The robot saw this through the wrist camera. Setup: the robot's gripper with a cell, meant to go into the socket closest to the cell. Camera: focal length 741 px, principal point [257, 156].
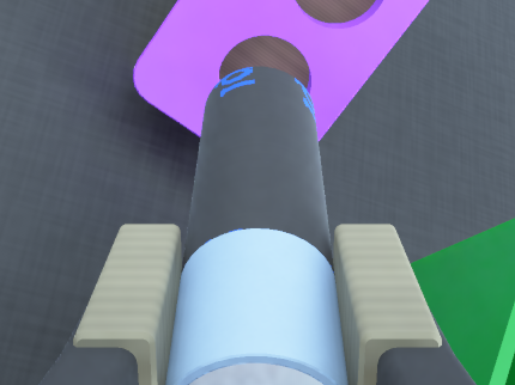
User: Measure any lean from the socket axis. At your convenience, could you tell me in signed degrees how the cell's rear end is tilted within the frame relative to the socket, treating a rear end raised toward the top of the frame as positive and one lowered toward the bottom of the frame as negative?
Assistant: -13°
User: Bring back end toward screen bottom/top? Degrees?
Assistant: Toward screen top, 13°
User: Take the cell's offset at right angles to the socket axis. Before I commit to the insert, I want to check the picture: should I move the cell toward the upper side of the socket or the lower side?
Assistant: Move it toward the lower side in the picture.
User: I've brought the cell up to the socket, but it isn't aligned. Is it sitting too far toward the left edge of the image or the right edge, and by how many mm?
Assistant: The left edge, 1 mm
